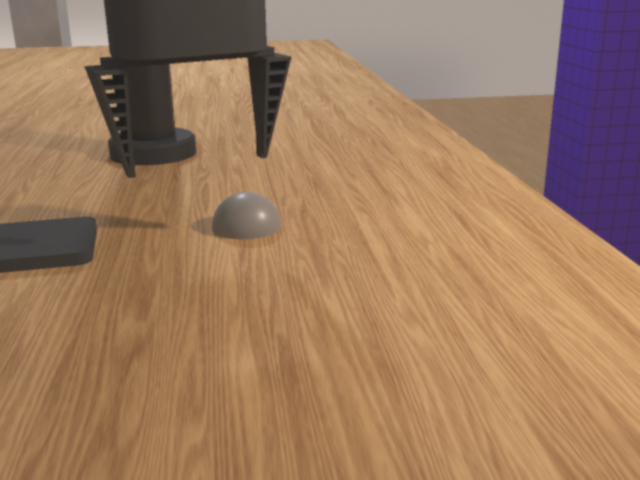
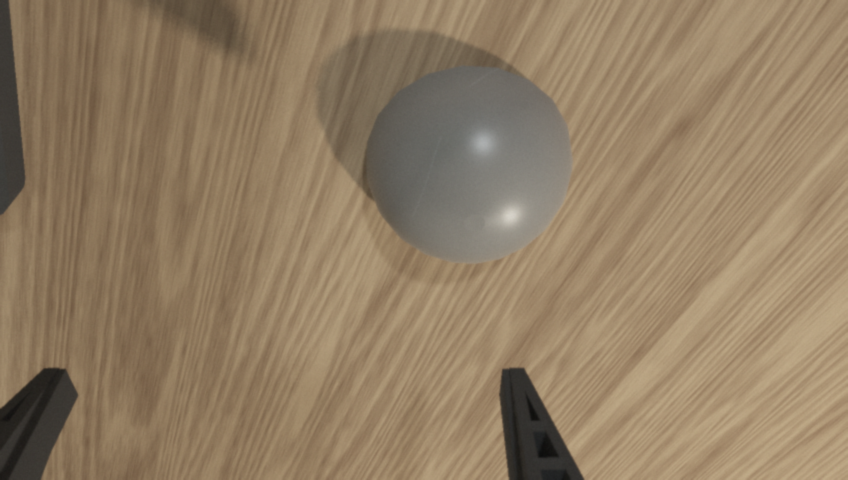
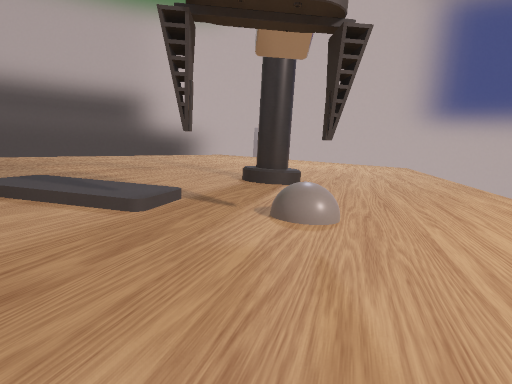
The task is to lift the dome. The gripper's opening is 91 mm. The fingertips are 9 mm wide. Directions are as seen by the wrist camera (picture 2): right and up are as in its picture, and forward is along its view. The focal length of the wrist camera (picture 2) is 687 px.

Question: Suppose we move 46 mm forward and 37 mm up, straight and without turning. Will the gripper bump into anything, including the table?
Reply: Yes.

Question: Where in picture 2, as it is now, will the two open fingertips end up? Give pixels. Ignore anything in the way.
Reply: (156, 214) and (480, 214)
